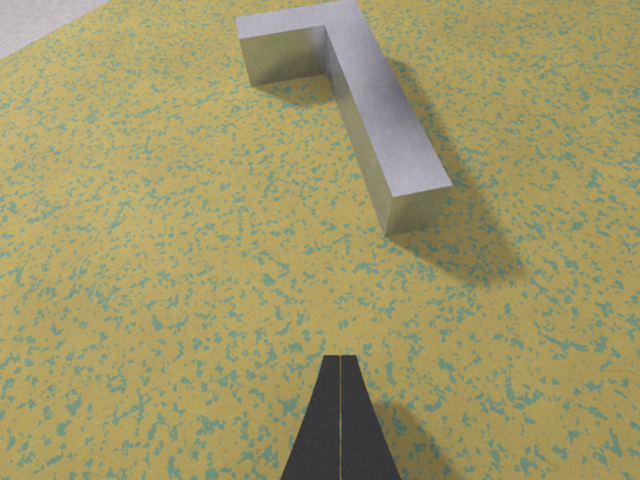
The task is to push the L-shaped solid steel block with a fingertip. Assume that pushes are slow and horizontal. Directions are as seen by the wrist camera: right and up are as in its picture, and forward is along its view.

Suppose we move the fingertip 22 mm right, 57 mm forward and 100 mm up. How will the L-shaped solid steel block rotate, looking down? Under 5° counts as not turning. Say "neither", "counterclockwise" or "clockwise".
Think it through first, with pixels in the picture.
The push goes from (340, 361) to (375, 129).
In the picture, it goes mostly up.
The center of mass is at (344, 85). Projected to the push's height, it's at (343, 89).
The push's line passes right of the center of mass.
Pushing up, right of the center of mass, turns it counterclockwise.
Answer: counterclockwise
